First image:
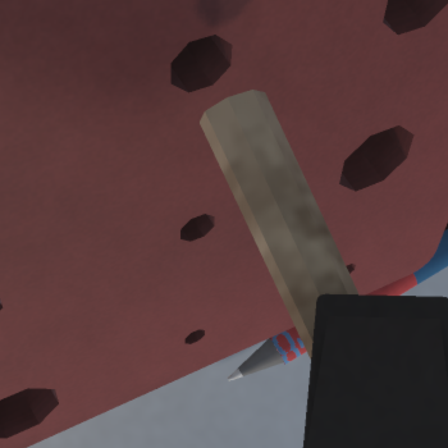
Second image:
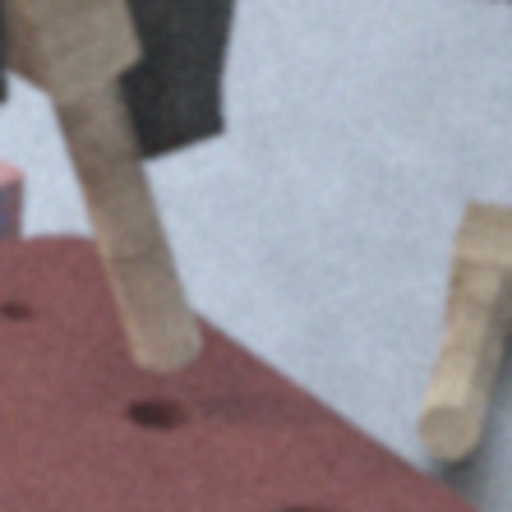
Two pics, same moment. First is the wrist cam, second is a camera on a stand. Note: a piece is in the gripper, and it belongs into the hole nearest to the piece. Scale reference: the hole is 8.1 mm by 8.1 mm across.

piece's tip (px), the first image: (232, 107)
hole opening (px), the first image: (201, 64)
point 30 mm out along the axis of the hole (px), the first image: (332, 250)
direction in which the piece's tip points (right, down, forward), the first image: [-0.42, -0.91, -0.05]
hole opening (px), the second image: (158, 415)
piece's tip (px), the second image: (168, 350)
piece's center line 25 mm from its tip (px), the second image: (117, 193)
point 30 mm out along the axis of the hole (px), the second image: (174, 197)
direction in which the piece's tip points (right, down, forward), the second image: [0.30, 0.78, 0.55]
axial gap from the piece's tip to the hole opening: 0.84 cm
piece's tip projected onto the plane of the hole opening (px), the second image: (164, 410)
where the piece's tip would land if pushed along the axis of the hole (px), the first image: (197, 57)

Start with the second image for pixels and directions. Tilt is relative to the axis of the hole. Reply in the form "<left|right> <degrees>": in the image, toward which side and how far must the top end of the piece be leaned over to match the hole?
right 17.8

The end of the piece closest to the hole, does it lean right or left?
It leans right.

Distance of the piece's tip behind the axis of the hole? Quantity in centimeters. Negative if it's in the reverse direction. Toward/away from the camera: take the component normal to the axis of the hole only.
0.13

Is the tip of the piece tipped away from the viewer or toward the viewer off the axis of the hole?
away

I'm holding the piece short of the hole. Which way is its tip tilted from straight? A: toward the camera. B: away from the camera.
B
